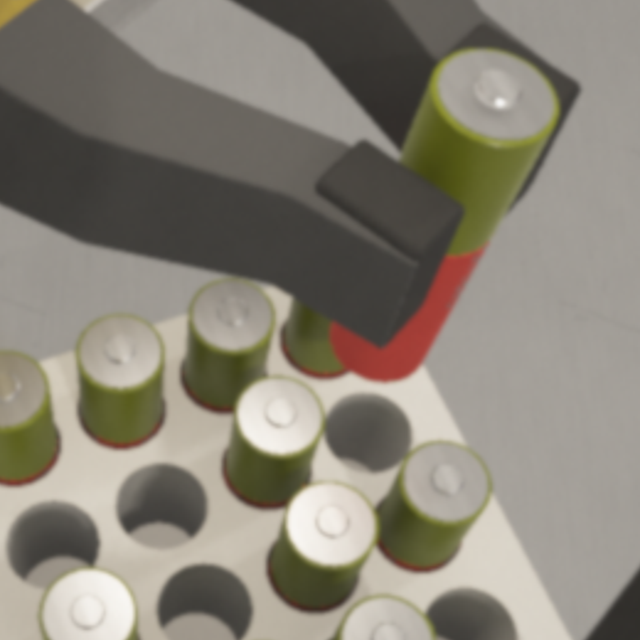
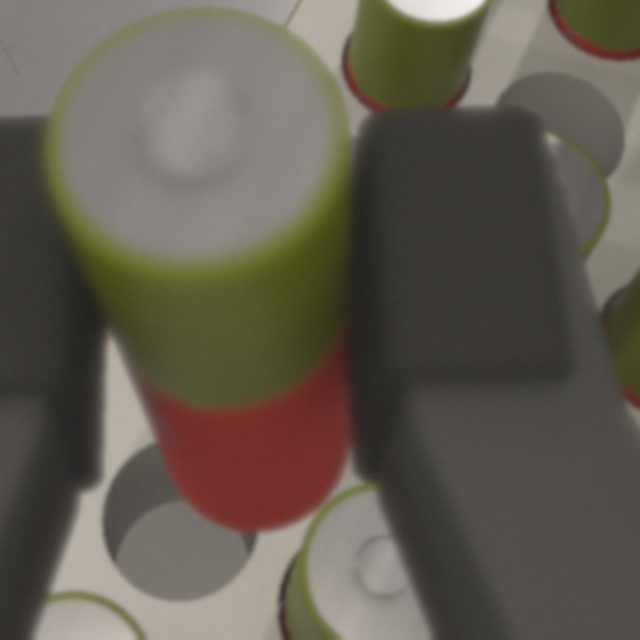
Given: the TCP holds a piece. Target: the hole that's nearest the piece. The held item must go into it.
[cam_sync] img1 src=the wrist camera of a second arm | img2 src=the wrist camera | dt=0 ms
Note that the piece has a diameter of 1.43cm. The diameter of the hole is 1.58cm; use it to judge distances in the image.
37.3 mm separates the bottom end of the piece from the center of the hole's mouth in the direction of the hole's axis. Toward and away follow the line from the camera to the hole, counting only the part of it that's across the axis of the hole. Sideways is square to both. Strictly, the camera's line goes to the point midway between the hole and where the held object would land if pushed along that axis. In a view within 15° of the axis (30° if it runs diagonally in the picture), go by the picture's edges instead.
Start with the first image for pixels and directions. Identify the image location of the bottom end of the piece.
[377, 342]
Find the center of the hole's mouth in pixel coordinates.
[368, 432]
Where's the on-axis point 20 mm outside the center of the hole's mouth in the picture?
[390, 378]
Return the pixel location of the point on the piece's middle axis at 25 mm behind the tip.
[428, 236]
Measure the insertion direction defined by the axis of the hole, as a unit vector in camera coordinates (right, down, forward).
[-0.04, 0.42, 0.91]
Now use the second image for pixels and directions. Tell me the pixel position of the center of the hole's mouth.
[181, 516]
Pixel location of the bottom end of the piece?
[257, 436]
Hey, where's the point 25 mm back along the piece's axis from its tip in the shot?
[233, 320]
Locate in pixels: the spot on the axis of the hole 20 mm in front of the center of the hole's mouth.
[179, 467]
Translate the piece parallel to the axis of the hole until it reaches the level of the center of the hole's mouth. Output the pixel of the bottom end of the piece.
[242, 536]
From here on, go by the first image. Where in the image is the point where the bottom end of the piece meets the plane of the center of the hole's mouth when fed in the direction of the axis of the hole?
[337, 448]
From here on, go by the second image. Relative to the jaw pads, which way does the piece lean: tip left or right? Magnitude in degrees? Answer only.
4 degrees right
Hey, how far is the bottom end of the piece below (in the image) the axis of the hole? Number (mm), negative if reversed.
2
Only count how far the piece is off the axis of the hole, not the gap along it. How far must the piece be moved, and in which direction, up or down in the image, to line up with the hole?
2 mm up
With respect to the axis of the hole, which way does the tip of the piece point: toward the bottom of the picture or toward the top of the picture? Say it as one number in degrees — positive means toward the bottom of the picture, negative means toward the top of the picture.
1
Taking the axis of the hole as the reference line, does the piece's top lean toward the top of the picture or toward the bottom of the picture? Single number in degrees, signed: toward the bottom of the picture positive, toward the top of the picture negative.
-1
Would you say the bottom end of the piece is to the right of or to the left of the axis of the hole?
right
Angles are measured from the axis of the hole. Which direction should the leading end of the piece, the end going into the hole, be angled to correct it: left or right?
left
